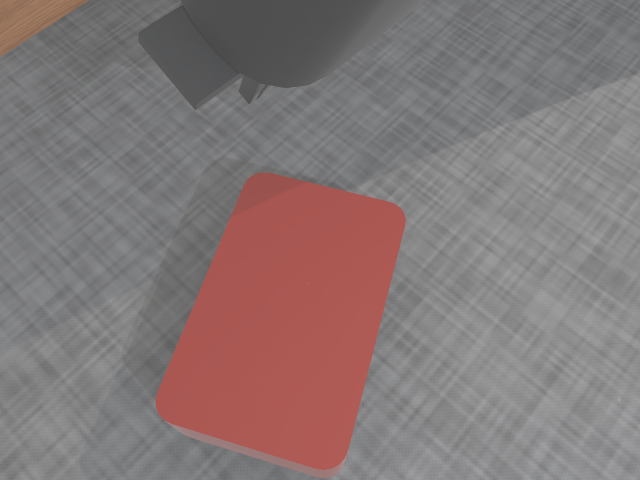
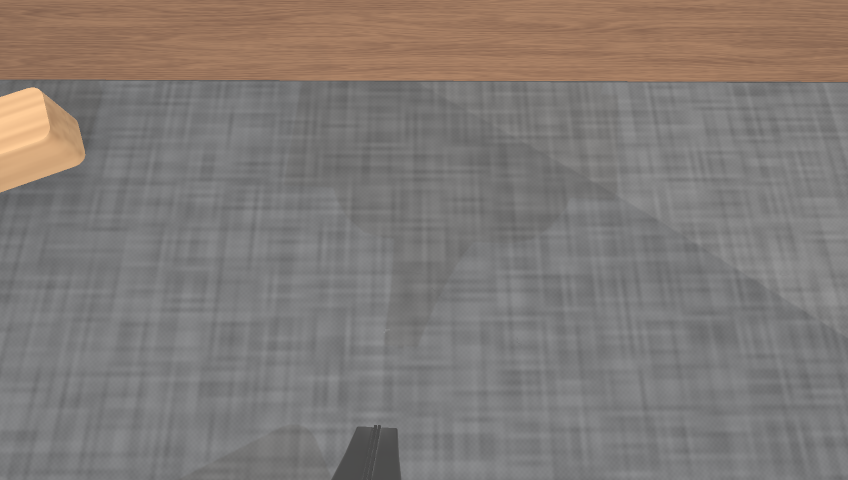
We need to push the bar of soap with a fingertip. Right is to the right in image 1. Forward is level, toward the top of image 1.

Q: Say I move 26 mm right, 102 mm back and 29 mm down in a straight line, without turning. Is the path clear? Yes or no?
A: No
